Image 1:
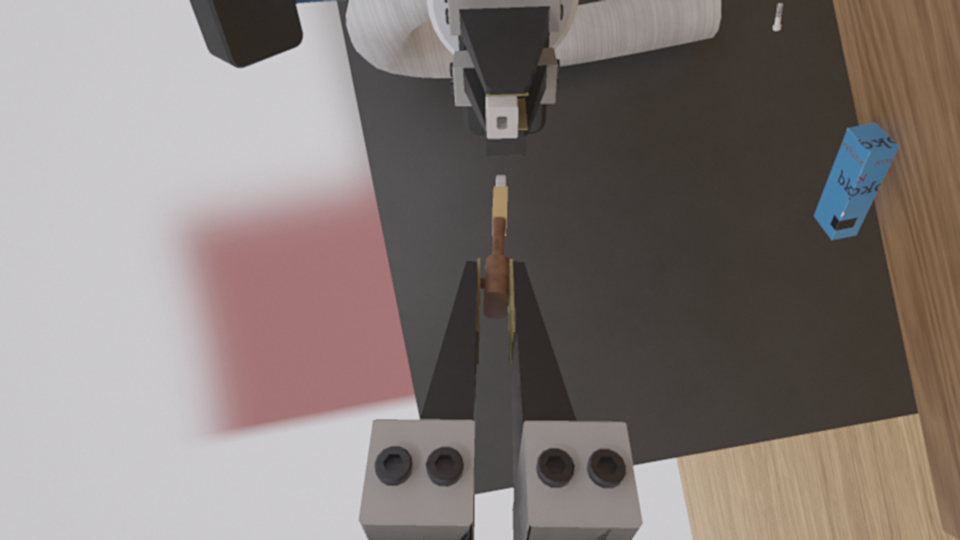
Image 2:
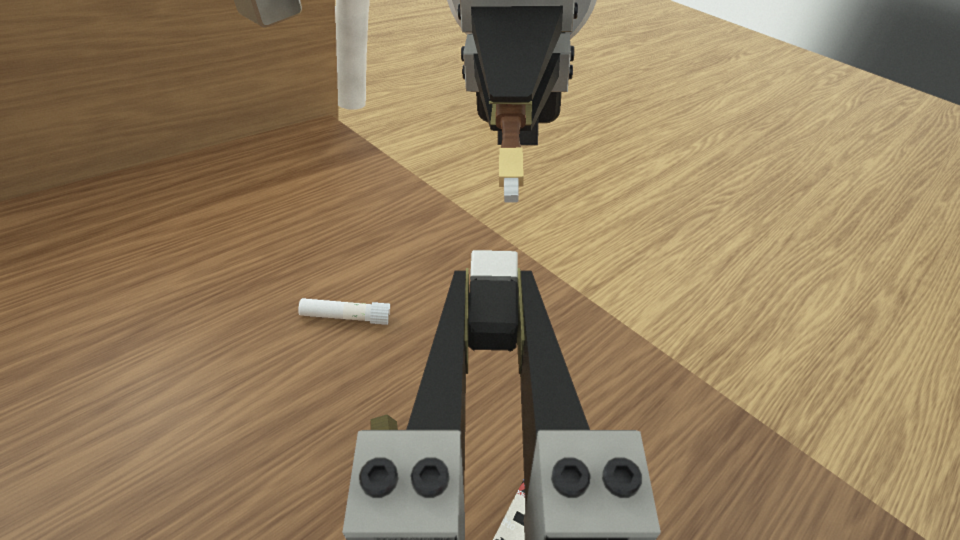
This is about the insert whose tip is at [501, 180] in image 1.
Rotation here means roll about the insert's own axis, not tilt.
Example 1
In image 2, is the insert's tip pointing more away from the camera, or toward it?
toward
